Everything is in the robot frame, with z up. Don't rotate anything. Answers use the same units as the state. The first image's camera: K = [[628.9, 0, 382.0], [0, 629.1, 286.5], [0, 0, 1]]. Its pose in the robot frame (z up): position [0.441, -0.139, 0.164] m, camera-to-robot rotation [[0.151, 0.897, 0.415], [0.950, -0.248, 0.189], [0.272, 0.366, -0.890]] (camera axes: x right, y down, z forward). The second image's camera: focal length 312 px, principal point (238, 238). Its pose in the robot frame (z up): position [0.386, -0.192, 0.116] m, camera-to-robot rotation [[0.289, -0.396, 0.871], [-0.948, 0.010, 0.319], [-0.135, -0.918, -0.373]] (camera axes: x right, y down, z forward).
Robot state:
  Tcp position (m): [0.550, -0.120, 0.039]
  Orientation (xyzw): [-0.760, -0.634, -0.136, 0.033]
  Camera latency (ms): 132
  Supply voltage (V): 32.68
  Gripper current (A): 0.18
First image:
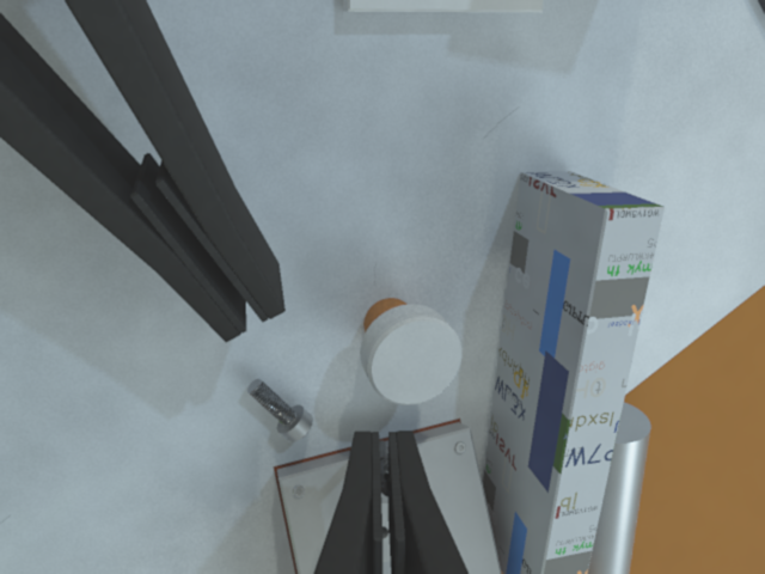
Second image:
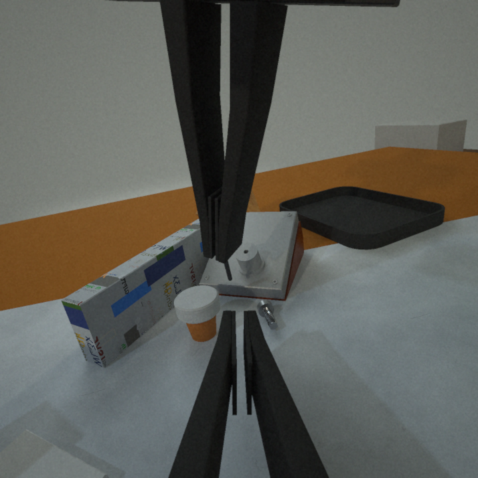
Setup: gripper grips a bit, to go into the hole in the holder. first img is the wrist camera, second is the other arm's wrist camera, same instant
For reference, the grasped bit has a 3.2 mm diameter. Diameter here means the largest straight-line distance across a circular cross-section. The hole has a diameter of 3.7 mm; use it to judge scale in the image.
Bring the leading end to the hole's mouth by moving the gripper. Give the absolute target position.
[0.574, -0.126, 0.049]
